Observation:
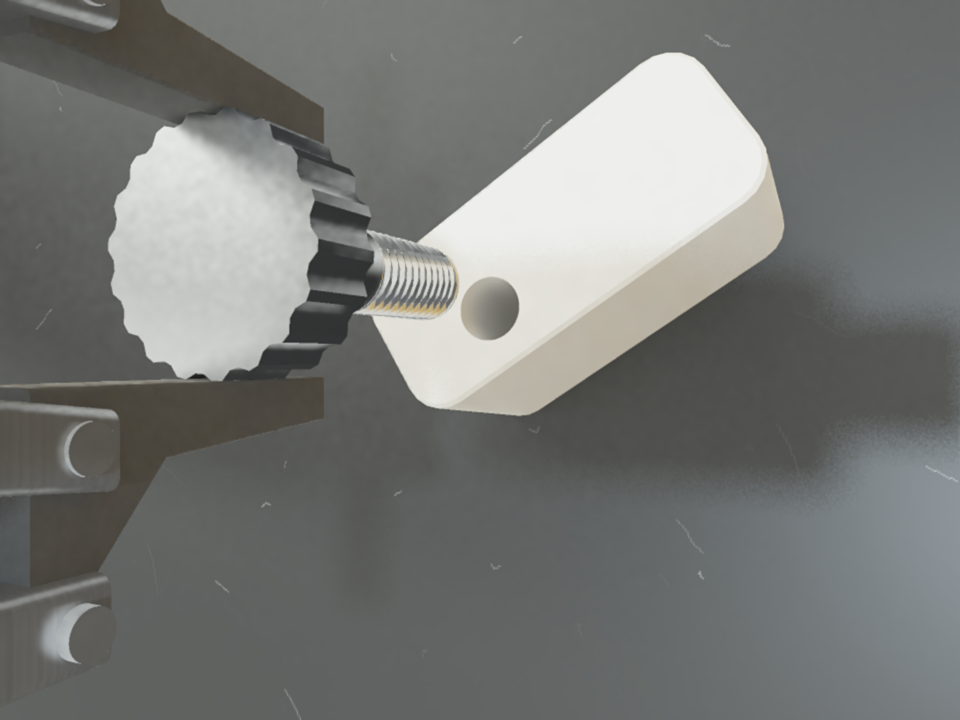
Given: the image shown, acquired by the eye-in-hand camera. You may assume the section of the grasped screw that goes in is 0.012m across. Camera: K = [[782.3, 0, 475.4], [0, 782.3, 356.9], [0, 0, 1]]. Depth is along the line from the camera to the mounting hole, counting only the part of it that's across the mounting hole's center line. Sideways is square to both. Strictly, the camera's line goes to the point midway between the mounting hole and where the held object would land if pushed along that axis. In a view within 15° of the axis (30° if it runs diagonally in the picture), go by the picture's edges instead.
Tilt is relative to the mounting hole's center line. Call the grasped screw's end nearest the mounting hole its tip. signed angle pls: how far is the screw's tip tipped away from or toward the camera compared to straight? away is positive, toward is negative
+2.1°
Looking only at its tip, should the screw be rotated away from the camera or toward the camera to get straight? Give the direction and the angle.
Toward the camera, 2.1°
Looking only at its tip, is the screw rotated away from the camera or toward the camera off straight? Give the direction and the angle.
Away from the camera, 2.1°
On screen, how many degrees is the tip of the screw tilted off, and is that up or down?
5.4°, up
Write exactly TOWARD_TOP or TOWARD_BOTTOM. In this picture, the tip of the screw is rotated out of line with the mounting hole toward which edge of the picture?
TOWARD_TOP
